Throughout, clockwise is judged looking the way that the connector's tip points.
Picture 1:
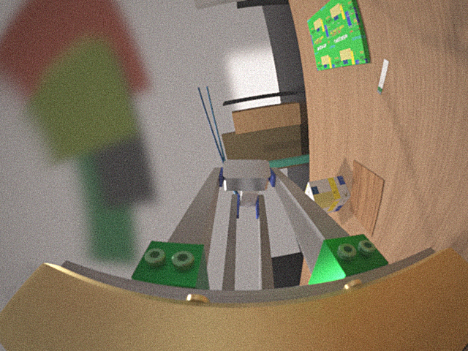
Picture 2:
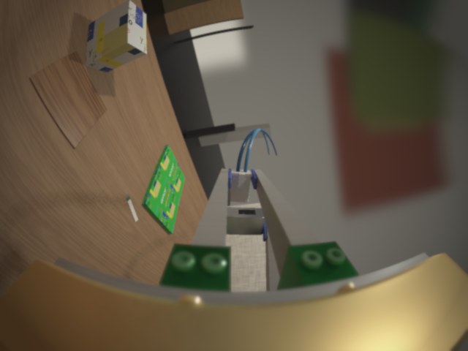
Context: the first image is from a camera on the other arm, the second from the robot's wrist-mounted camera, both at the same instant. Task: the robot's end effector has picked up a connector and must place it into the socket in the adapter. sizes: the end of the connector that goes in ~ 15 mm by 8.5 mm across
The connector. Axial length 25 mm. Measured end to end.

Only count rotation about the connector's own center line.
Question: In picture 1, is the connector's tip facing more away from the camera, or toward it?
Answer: toward

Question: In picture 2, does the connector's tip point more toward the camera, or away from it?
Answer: away
